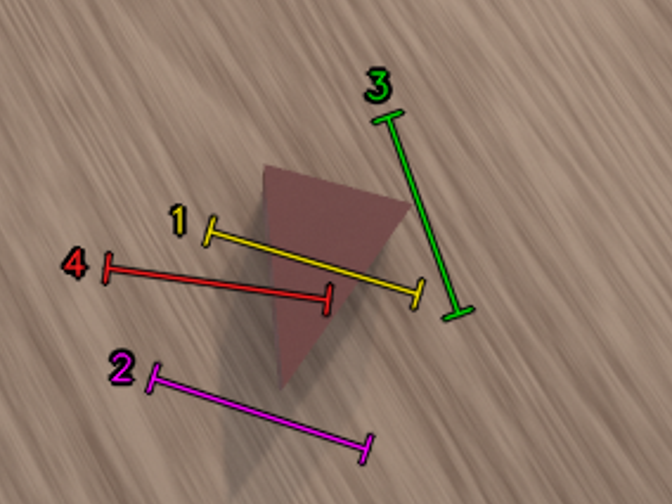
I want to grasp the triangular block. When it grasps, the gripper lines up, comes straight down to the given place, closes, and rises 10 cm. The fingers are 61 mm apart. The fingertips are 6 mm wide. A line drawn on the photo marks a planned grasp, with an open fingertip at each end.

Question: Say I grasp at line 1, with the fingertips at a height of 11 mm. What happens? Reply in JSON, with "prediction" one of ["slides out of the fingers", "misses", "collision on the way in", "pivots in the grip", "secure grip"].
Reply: {"prediction": "secure grip"}
